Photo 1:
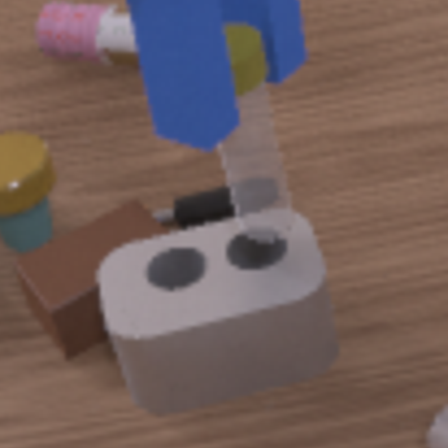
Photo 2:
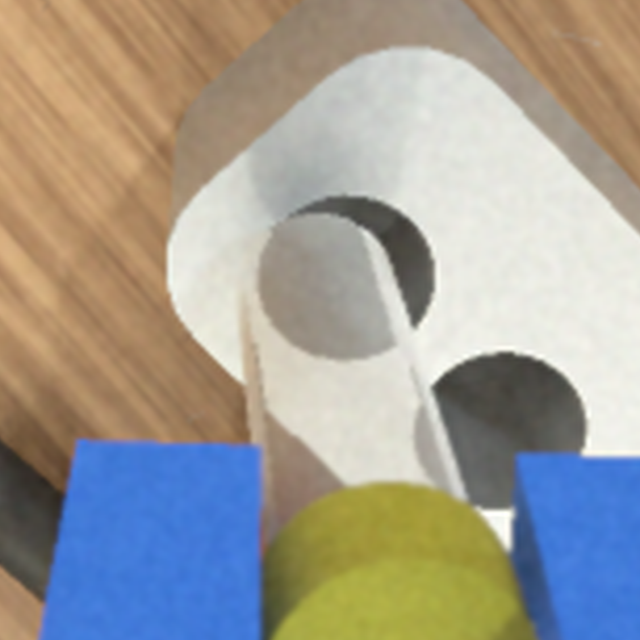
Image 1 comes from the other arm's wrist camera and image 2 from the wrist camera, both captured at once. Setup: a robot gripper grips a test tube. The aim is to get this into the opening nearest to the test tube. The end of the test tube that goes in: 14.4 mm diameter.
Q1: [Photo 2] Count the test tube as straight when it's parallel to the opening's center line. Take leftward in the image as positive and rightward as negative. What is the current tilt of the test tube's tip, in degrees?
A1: 3°
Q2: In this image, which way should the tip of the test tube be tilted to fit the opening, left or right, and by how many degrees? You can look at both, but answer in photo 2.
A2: Right, 3 degrees
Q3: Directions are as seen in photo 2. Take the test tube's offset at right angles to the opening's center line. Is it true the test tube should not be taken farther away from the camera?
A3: No
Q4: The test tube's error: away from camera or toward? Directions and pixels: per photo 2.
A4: Toward the camera.
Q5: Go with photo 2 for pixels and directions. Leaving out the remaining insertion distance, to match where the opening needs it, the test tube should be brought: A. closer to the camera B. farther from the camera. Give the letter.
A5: B
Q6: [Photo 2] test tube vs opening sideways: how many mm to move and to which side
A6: 3.1 mm, right
